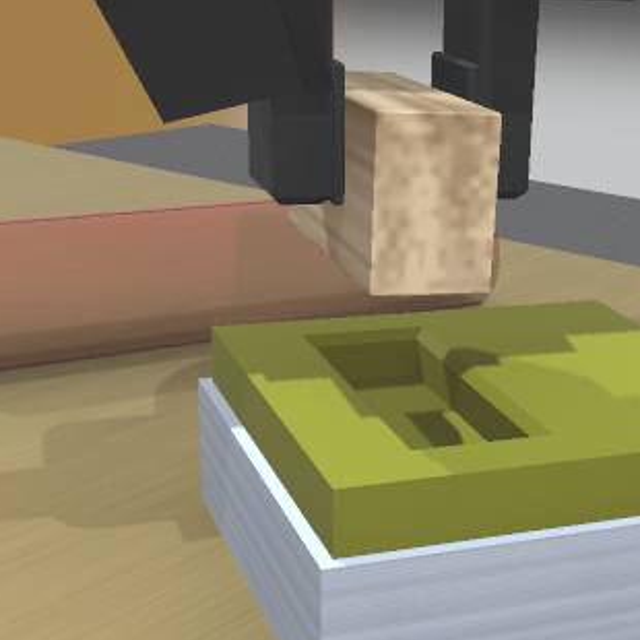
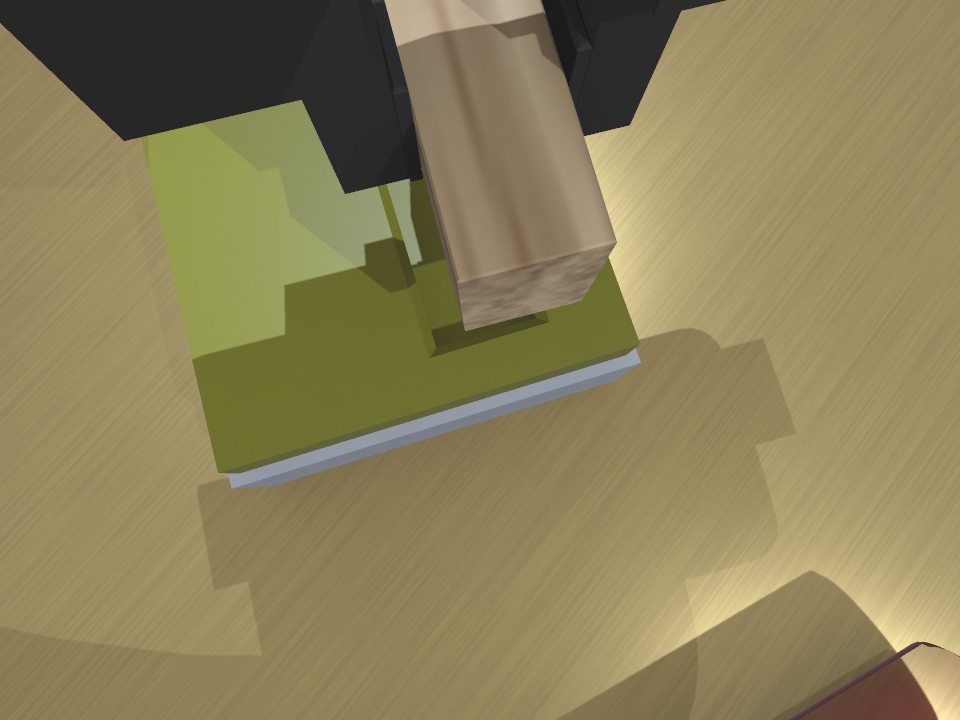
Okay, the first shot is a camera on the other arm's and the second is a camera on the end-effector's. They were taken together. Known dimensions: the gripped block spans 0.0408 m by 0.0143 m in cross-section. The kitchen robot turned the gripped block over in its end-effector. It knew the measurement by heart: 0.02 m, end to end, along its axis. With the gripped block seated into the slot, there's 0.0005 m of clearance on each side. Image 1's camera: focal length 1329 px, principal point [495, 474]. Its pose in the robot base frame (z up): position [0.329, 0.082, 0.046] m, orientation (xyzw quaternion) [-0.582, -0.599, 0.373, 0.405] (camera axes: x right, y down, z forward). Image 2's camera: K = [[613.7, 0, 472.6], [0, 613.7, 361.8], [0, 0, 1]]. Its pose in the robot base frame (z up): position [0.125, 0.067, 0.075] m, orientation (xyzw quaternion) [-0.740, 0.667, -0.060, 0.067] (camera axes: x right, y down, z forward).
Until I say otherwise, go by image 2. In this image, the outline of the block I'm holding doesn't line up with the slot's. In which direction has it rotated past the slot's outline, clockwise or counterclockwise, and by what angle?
Clockwise, 2°.

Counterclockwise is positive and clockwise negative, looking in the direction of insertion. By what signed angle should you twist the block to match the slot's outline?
+2°

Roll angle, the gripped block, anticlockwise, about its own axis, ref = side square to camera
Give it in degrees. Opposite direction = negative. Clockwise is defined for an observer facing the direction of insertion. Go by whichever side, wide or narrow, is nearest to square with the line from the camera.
14

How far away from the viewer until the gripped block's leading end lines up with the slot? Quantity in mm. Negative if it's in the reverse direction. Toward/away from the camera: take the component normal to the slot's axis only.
2.4

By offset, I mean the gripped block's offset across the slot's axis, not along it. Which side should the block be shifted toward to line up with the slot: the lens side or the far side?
the far side

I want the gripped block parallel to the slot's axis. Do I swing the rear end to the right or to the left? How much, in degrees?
Right, 1°

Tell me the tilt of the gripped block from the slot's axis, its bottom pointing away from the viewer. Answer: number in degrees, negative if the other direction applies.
1

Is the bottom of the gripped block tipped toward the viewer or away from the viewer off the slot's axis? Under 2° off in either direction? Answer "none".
none
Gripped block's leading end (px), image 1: [380, 254]
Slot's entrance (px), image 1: [416, 380]
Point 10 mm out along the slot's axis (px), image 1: [419, 306]
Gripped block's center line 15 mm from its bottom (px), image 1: [384, 133]
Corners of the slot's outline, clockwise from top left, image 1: [314, 337], [416, 329], [537, 431], [417, 444]
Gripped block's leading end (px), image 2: [479, 160]
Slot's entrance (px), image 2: [445, 200]
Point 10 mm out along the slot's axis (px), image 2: [441, 168]
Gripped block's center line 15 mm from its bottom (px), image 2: [477, 88]
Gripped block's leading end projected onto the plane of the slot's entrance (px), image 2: [478, 214]
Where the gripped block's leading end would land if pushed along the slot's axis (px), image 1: [377, 374]

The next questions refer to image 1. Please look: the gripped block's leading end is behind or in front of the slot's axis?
Behind

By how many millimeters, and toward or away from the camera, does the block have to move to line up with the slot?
1.9 mm toward the camera.
